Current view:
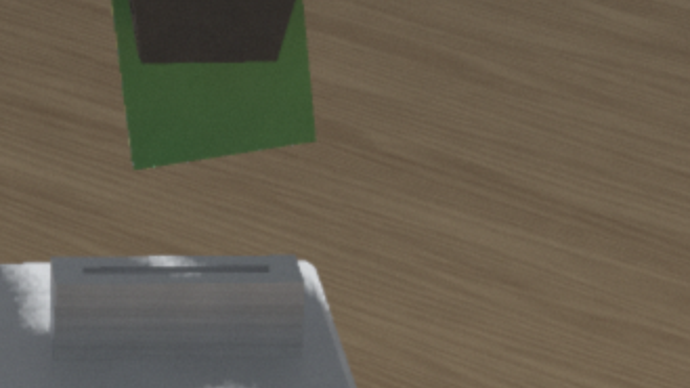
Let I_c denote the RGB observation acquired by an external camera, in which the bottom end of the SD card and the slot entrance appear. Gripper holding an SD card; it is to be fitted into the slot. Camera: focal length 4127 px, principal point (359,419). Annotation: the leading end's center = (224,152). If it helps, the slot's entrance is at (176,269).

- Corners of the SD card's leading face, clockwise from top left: (131,162), (313,133), (316,142), (133,171)
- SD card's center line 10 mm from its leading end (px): (217,88)
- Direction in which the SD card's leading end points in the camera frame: [0.07, 0.78, 0.63]
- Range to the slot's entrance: 54.1 cm
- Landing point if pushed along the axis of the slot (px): (221,269)

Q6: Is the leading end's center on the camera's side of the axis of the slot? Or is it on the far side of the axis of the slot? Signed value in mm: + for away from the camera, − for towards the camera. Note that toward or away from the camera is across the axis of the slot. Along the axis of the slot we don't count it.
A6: +0.7

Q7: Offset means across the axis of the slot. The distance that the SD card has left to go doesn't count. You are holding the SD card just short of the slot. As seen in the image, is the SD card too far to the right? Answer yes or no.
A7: Yes

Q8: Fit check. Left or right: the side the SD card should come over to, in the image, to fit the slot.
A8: Left

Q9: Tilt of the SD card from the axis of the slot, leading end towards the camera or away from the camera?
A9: Away

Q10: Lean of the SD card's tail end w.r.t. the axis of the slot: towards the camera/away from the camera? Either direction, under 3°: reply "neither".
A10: Towards

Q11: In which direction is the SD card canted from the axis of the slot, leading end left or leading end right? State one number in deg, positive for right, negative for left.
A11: +7

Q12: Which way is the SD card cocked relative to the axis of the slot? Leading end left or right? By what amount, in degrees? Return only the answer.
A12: 7° right

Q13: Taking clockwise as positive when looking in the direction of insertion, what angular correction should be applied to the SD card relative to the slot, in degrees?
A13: 2°

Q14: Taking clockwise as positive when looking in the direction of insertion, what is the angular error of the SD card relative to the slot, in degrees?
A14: -2°
